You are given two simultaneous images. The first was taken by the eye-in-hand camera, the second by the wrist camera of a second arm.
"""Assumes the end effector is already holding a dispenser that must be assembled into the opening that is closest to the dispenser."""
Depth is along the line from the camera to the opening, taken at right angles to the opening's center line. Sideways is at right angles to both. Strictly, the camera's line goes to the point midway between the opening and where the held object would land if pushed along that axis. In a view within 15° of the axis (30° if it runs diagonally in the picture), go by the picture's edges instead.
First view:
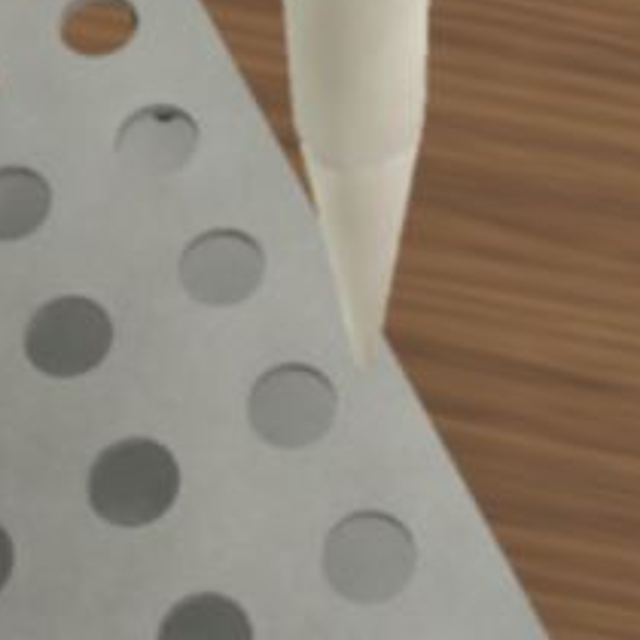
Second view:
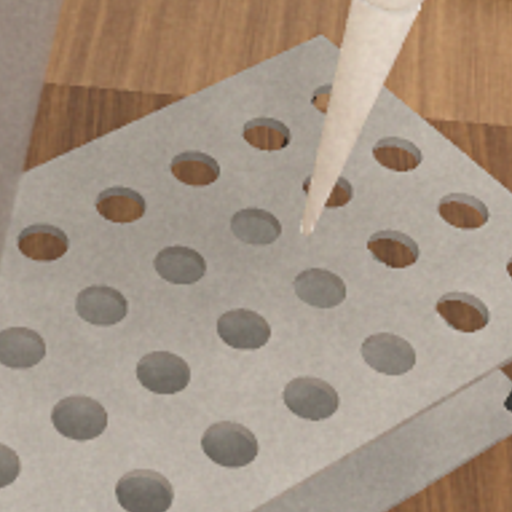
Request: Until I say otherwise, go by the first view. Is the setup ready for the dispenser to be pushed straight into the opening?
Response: Yes. It's lined up and straight, so guide it straight in.
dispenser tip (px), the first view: x=365, y=360
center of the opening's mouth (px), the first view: x=368, y=556
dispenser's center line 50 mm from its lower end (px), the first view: x=358, y=100
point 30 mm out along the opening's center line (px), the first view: x=368, y=478
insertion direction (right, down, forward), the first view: [-0.02, 0.55, 0.84]
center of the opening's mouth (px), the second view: x=229, y=444
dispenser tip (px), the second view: x=305, y=231
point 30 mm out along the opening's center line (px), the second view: x=260, y=355
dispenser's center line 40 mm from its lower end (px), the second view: x=374, y=35
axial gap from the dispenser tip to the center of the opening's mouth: 63.3 mm
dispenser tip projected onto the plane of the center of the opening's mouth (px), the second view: x=231, y=443
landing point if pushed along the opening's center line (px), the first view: x=367, y=553
